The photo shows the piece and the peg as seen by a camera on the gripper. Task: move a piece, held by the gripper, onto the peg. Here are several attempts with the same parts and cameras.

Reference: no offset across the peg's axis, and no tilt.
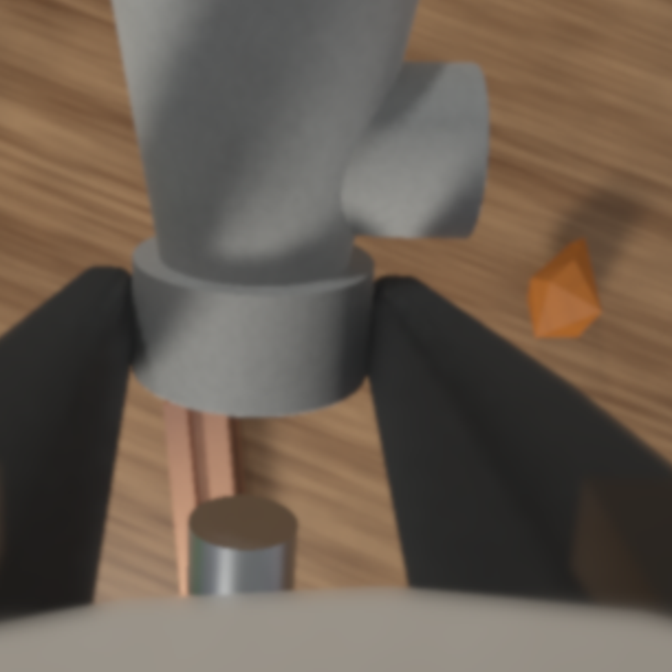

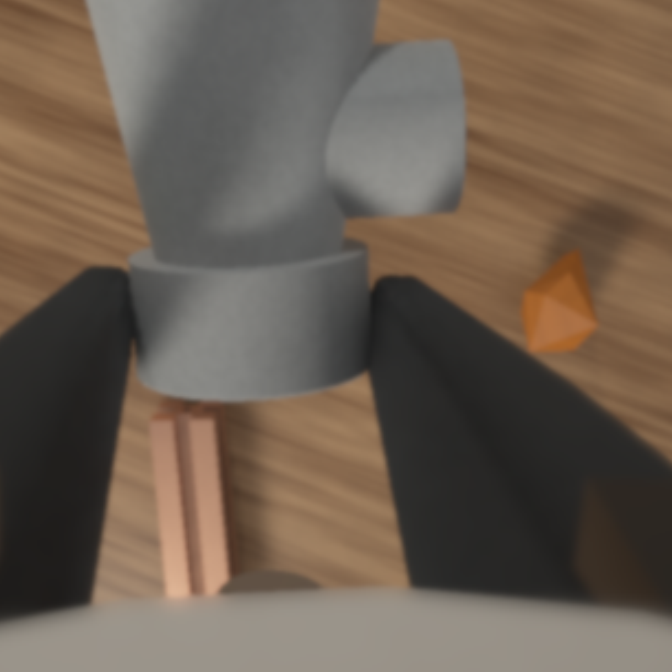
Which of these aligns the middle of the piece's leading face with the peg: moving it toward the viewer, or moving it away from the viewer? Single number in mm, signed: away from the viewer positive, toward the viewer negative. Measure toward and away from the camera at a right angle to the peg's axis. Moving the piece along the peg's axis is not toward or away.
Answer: -9.9
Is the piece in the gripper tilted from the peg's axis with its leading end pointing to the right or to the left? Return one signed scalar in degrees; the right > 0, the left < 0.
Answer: 5
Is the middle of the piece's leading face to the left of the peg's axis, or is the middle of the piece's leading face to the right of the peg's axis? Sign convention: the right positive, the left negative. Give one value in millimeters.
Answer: -3.0

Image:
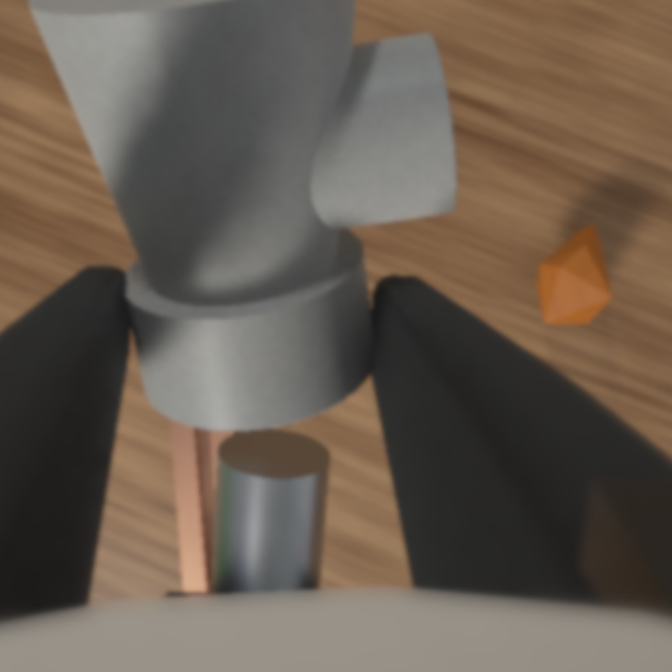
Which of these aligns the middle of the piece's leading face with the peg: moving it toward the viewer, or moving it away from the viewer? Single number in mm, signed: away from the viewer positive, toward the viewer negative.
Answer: -1.1
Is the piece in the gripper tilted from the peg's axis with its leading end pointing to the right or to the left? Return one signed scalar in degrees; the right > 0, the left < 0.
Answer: 11
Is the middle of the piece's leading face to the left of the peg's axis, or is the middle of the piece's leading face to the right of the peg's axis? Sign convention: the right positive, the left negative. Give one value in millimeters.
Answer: -1.9
